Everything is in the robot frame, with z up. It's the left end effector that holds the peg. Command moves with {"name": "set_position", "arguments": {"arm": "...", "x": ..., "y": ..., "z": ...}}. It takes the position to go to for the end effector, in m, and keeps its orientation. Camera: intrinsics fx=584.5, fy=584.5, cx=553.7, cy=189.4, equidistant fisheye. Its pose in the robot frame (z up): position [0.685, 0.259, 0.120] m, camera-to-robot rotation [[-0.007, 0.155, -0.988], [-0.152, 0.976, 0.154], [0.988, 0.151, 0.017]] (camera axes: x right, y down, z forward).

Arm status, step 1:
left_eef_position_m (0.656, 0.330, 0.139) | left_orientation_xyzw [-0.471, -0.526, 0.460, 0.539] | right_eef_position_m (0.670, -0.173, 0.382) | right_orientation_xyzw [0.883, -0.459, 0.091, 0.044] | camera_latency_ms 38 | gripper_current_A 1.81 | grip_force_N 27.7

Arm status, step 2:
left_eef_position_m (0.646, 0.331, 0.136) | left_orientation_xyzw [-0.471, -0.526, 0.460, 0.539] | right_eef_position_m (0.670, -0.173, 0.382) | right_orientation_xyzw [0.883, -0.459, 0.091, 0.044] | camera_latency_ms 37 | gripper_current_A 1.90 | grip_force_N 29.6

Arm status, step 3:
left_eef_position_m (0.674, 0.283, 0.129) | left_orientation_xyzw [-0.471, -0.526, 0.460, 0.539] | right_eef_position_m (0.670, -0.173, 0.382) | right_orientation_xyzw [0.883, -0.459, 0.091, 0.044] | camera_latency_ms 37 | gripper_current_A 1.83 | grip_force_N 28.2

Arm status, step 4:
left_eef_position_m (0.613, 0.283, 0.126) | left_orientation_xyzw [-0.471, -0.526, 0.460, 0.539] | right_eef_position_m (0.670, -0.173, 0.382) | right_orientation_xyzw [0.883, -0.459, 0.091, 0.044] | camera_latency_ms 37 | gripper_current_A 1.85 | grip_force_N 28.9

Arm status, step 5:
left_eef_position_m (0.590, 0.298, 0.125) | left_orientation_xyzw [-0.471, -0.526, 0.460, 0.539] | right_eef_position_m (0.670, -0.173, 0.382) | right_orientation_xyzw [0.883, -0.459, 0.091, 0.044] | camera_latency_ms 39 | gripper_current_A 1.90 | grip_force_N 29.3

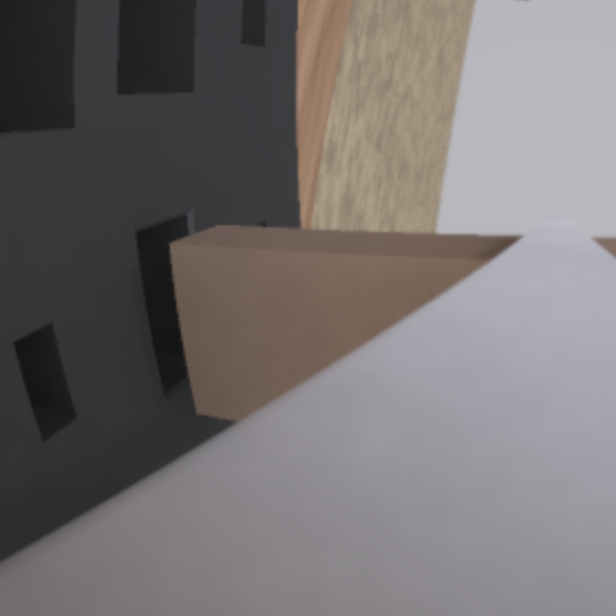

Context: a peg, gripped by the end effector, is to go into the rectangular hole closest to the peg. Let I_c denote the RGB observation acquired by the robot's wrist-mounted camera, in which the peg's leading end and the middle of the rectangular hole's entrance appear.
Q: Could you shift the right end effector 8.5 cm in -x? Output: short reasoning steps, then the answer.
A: Now at (0.670, -0.173, 0.382)
Move by (-0.085, 0.000, 0.000)
x: 0.670 - 0.085 = 0.585
y: -0.173 + 0.000 = -0.173
z: 0.382 + 0.000 = 0.382
Answer: {"name": "set_position", "arguments": {"arm": "right", "x": 0.585, "y": -0.173, "z": 0.382}}
